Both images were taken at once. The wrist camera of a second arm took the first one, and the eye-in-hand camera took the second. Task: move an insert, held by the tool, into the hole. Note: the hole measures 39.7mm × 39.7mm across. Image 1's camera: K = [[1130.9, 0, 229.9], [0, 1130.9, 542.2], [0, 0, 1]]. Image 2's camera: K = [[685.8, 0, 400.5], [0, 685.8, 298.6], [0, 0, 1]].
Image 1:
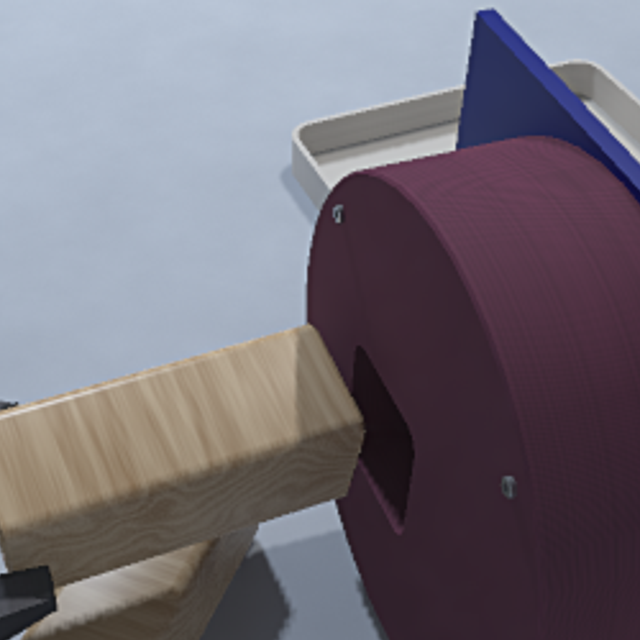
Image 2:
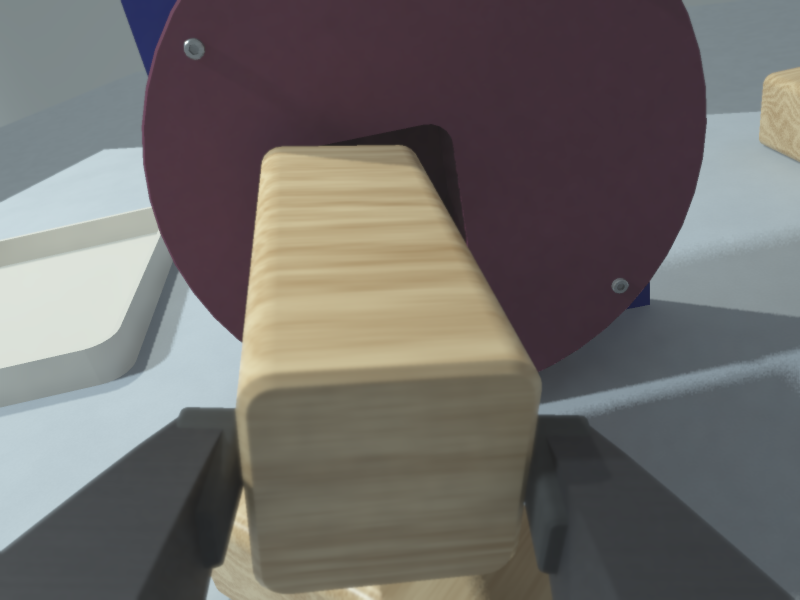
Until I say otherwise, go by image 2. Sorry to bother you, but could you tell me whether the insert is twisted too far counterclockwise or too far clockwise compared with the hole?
Clockwise
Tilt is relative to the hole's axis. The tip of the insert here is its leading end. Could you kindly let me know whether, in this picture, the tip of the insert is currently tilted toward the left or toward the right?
The tip is tilted toward the left.
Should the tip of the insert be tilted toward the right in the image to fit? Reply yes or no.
yes
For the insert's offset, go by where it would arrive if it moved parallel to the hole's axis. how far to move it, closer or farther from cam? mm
farther, 3 mm
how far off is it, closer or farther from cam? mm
closer, 3 mm
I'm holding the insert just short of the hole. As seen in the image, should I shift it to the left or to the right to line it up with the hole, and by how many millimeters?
To the right, 11 mm
